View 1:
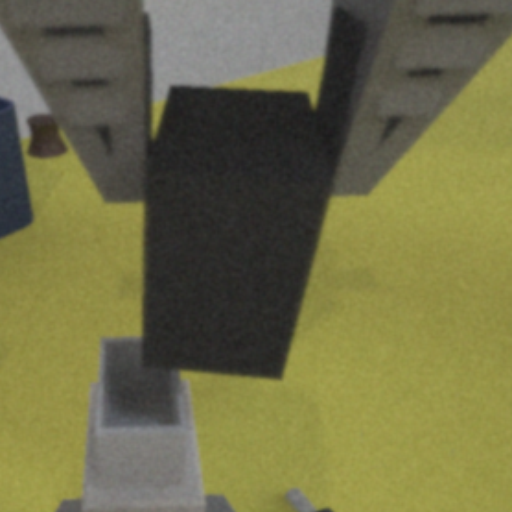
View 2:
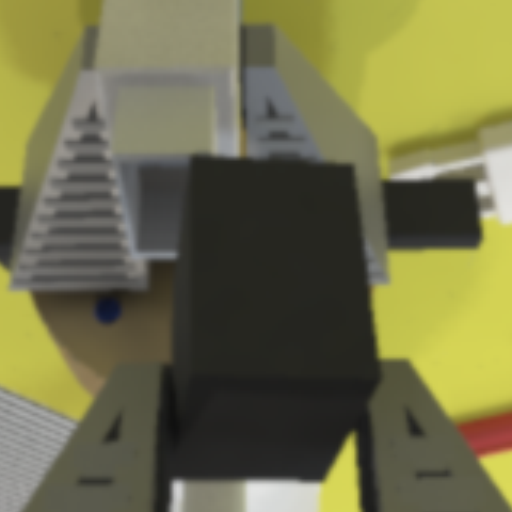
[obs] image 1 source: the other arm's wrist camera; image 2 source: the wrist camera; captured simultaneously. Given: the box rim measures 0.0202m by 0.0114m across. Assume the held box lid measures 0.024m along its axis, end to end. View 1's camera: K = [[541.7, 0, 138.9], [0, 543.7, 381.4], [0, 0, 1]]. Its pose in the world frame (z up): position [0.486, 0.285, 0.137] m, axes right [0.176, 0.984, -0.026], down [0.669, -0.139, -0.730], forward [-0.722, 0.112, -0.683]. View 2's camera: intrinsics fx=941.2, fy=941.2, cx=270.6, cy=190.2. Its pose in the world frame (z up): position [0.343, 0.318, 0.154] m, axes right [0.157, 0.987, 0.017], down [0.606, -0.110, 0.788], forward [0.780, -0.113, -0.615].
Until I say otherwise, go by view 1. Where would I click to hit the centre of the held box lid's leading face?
(214, 311)

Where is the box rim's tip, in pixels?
(139, 380)

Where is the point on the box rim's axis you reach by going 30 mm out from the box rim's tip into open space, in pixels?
(132, 156)

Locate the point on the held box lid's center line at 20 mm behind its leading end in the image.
(233, 165)

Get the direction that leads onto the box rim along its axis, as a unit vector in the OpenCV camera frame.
[0.02, 0.75, 0.66]

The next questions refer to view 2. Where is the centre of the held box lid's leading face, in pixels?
(255, 228)

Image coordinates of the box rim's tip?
(169, 209)

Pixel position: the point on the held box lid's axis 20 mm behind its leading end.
(263, 394)

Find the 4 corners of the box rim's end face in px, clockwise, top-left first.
(110, 154), (211, 152), (219, 256), (131, 258)

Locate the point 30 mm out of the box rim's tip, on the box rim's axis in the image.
(154, 441)

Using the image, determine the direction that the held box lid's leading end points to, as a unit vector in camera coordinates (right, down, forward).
[-0.05, -0.80, 0.60]

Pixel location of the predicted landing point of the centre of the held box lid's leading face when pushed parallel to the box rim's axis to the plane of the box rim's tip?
(255, 178)

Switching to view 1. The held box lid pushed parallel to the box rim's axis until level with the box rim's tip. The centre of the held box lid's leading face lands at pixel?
(210, 353)

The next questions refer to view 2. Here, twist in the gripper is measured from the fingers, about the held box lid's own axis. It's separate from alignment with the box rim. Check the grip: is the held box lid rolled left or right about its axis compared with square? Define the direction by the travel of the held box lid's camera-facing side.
Right

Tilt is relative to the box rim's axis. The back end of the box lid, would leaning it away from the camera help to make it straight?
No

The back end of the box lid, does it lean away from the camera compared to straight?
Yes

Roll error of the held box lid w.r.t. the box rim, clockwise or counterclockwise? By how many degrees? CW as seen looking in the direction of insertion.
Clockwise, 9°

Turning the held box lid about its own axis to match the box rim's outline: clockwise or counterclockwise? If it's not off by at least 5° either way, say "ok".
Counterclockwise

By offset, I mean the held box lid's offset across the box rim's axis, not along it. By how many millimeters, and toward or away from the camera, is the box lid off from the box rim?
6 mm toward the camera.

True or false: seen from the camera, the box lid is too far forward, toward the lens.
True

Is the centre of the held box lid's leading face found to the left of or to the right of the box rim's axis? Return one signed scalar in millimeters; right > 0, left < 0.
10

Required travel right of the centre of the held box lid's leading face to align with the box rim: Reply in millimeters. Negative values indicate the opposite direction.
-10

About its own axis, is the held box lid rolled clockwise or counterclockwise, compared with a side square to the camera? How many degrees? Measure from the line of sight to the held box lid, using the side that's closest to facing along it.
Clockwise, 10°
